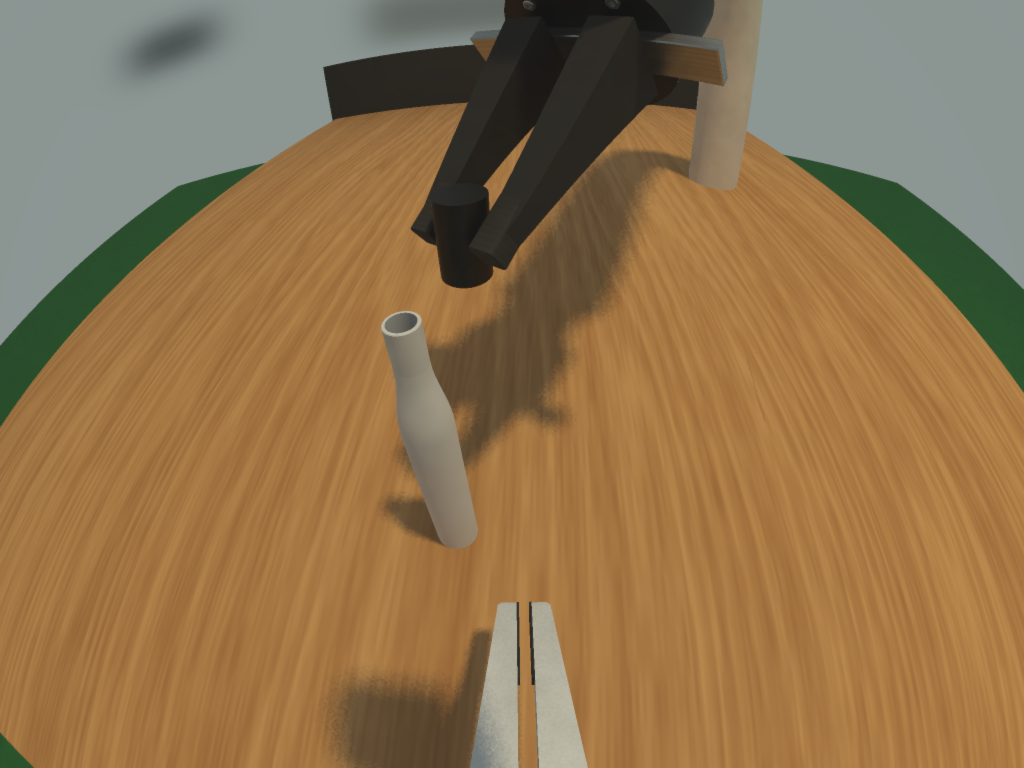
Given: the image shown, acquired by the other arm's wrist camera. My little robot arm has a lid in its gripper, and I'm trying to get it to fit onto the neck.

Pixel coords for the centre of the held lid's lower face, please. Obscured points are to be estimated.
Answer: [467, 274]
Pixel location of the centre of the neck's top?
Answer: [400, 322]
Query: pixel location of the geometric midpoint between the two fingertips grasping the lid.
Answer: [455, 248]
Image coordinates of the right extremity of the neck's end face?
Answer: [421, 318]
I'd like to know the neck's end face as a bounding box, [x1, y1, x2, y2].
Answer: [380, 310, 421, 335]
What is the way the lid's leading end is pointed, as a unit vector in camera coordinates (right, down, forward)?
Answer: [0.02, 0.68, 0.73]
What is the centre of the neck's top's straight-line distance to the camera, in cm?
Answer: 13.3 cm
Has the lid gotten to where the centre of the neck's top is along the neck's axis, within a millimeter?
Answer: yes
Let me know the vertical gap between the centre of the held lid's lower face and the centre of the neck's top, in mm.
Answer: 1
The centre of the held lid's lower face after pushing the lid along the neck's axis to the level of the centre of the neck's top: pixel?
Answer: [467, 275]
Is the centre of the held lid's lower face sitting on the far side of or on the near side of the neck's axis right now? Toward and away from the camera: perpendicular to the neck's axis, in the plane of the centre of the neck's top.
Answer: far side
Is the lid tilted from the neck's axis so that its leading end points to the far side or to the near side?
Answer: far side
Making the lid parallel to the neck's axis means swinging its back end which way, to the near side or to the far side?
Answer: far side
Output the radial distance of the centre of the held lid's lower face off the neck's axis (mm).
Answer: 30
